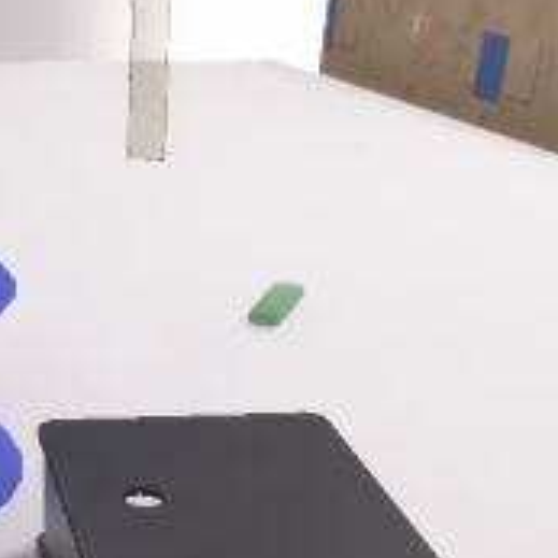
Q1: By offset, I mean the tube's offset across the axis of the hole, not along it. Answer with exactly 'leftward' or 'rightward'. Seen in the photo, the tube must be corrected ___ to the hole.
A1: rightward

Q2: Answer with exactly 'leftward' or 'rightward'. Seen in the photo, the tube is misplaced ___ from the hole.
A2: leftward

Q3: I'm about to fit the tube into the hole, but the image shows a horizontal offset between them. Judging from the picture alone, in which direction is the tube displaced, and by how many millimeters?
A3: Left, 3.2 mm.

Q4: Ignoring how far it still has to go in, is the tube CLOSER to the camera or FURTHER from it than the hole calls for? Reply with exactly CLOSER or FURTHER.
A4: CLOSER

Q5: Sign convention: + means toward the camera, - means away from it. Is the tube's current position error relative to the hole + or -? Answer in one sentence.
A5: The error is +.

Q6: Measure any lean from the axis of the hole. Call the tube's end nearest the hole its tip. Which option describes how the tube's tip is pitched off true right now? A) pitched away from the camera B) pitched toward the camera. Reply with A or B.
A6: B

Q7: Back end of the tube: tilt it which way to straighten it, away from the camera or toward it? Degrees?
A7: Toward the camera, 9°

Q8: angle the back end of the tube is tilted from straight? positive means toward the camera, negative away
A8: -9°
